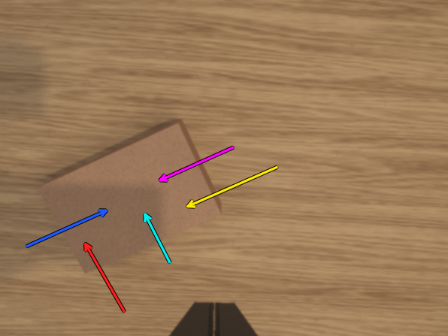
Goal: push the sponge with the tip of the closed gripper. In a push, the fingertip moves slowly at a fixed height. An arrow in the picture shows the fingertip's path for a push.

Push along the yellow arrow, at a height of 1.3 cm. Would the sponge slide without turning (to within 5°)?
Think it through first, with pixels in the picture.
The push goes from [276, 167] to [187, 206].
In the picture, it goes mostly left.
The center of mass is at [133, 195].
The push's line passes below the center of mass.
Pushing left, below the center of mass, turns it clockwise.
Answer: No
